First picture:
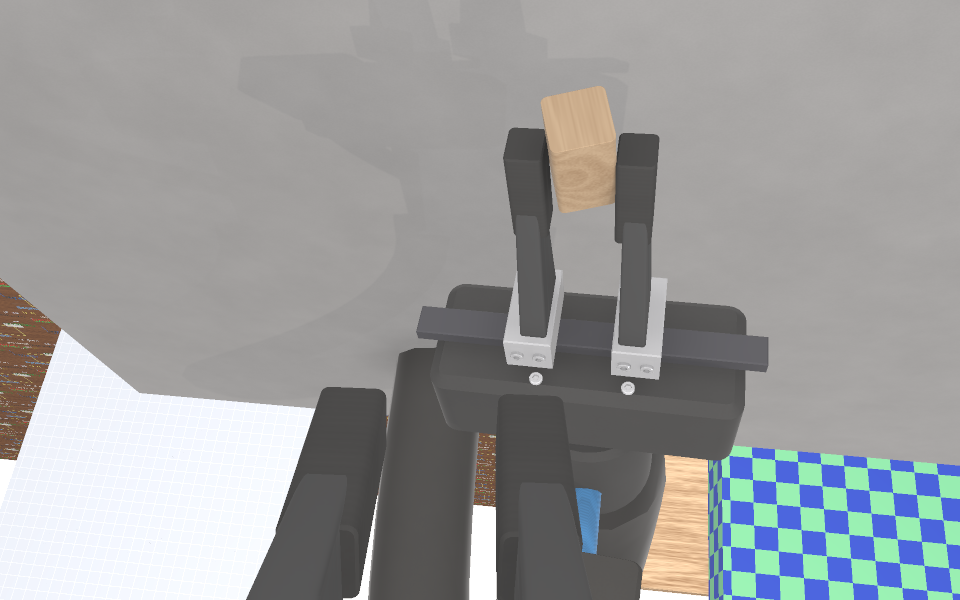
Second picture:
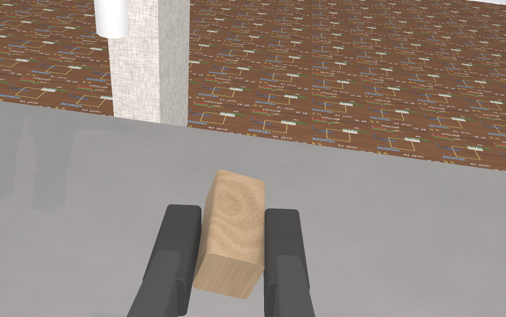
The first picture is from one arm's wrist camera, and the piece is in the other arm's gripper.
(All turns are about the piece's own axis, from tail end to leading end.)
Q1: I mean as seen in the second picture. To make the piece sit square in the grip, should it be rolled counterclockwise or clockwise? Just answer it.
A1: Counterclockwise
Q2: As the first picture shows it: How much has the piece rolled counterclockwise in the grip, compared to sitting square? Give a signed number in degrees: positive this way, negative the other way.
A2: 17
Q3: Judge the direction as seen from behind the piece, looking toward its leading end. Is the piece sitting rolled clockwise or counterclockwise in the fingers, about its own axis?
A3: Clockwise
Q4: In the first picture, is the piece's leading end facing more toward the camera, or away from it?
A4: Toward
